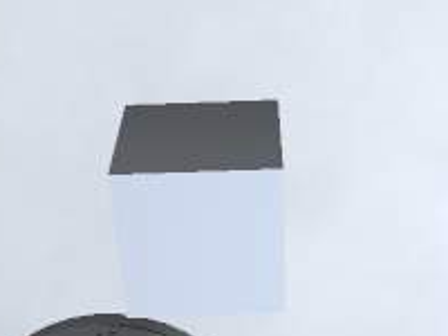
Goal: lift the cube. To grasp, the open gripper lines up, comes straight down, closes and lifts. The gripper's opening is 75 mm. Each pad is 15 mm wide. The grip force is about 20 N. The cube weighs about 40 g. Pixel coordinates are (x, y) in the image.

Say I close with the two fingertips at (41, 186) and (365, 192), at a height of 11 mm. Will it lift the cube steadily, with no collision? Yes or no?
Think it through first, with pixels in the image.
Way in: clear.
The fingers overlap it by 25 mm from their tips.
Width at the pads: 35 mm
Once gripped, the pads press on it head-on.
Weight: about 40 g
Center of mass: (203, 206), 1 mm horizontally from the middle of where it's gripped
The pads can hold that.
Answer: Yes
